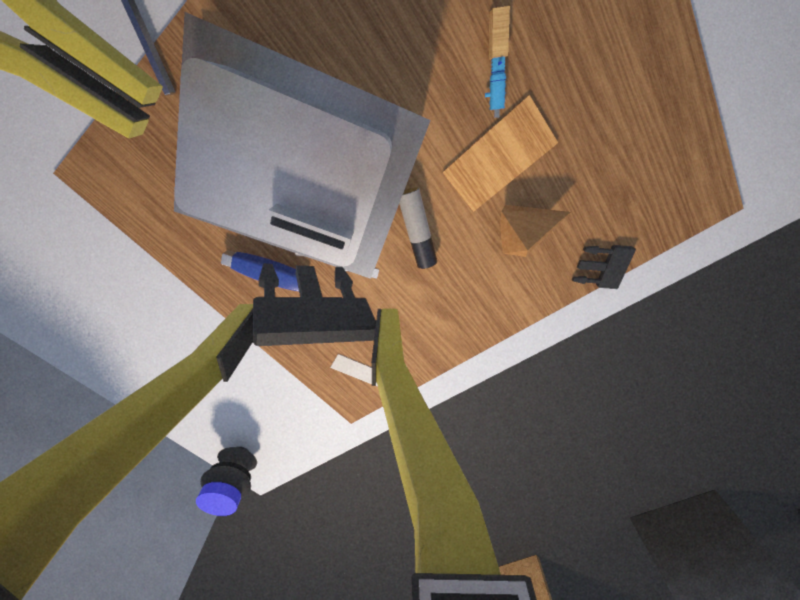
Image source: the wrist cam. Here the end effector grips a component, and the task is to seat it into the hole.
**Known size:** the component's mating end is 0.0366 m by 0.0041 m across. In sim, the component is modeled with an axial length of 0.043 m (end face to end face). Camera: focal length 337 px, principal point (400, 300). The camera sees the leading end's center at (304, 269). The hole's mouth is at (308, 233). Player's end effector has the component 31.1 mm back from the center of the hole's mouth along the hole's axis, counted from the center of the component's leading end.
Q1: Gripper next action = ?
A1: Tilt the component's back end 19° to the left and 8° toward the top of the picture, pivoting on its leading end. Turn it 8° clockwise, as seen from its back end. Shift the component 5.3 mm to the left and 5.5 mm toward the top of the picture. Then slide it straight in.
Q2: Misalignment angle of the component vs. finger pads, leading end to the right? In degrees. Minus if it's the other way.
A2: -20
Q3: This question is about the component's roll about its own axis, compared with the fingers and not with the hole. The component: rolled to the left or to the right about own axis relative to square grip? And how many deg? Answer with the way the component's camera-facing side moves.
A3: 13° right
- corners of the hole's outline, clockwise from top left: (271, 215), (345, 241), (342, 250), (269, 224)
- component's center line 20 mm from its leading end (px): (311, 296)
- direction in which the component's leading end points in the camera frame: [-0.33, -0.58, 0.74]
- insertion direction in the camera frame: [0.00, -0.49, 0.87]
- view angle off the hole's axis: 23°
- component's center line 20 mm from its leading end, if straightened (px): (291, 291)
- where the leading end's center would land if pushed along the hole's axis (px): (320, 243)
